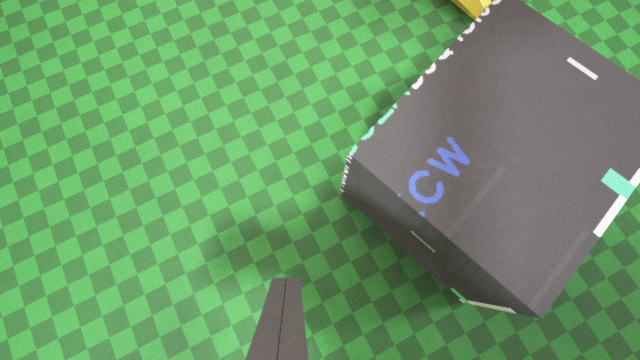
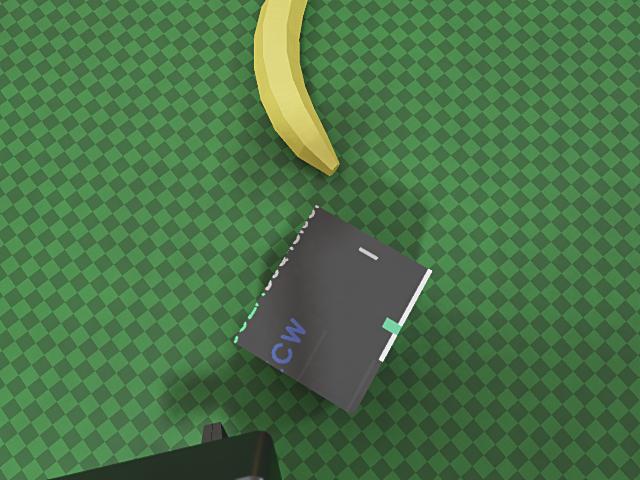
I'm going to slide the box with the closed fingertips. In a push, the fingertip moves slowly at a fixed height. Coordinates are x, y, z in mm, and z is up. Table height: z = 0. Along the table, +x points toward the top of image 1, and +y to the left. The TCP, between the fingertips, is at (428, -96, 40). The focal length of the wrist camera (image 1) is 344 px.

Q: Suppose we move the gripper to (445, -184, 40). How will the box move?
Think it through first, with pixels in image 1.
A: The push goes from (288, 296) to (572, 235).
In image 1, it goes mostly right.
The center of mass is at (481, 159). Projected to the push's height, it's at (500, 146).
The push's line passes below the center of mass.
Pushing right, below the center of mass, turns it counterclockwise.
Answer: It slides, and turns counterclockwise by about 35° (seen from above).

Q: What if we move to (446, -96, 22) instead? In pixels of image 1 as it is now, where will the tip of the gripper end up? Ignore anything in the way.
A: (294, 238)
